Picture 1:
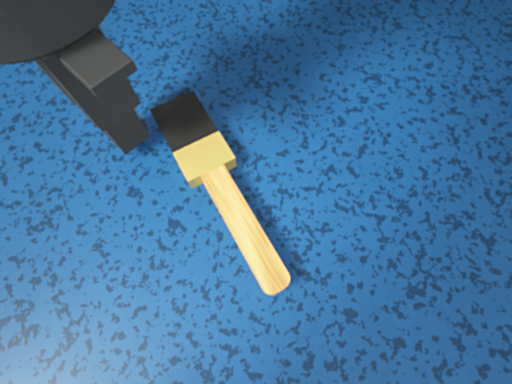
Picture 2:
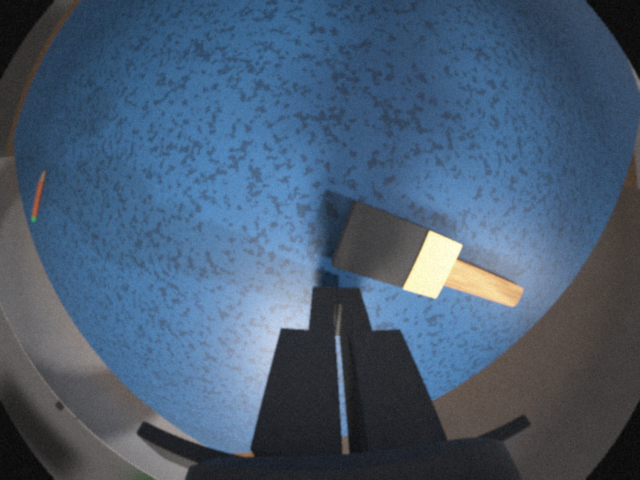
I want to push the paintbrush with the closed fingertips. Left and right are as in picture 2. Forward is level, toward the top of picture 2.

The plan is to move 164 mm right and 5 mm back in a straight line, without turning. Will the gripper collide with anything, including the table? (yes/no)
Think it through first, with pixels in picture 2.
Path of the gripper's tip: (334, 302) to (522, 291)
Height above the table: 8 mm to 8 mm
After 30 mm, a finger hits the paintbrush at (408, 290).
Answer: yes
